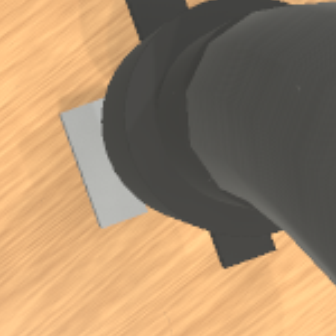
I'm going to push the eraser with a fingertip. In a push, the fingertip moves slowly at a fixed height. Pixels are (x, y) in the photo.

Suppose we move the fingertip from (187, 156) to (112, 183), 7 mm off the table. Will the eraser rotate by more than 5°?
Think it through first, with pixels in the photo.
In the photo, it goes mostly left.
The center of mass is at (102, 162).
The push's line passes below the center of mass.
Pushing left, below the center of mass, turns it clockwise.
Answer: Yes.
